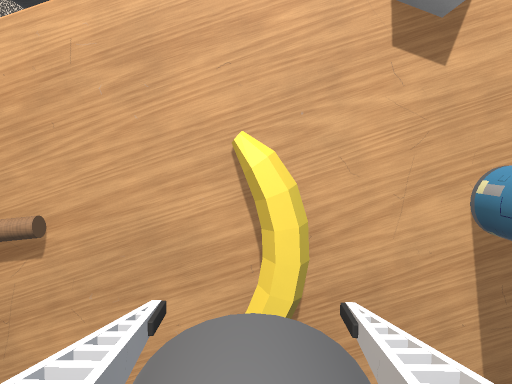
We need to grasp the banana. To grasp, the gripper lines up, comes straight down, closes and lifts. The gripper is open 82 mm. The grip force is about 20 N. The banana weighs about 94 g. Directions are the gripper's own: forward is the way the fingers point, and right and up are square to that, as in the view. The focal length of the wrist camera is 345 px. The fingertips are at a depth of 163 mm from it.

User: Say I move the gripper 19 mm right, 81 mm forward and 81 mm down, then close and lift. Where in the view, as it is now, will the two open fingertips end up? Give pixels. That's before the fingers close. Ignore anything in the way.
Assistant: [223, 365] and [335, 366]

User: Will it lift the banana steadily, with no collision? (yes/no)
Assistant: no

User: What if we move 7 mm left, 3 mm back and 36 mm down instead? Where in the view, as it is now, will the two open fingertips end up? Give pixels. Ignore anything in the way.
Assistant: [152, 381] and [324, 382]

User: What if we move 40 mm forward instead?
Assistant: [184, 277] and [323, 278]

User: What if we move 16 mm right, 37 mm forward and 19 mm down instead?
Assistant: [210, 310] and [350, 312]

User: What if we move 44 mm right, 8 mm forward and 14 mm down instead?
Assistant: [260, 327] and [423, 329]
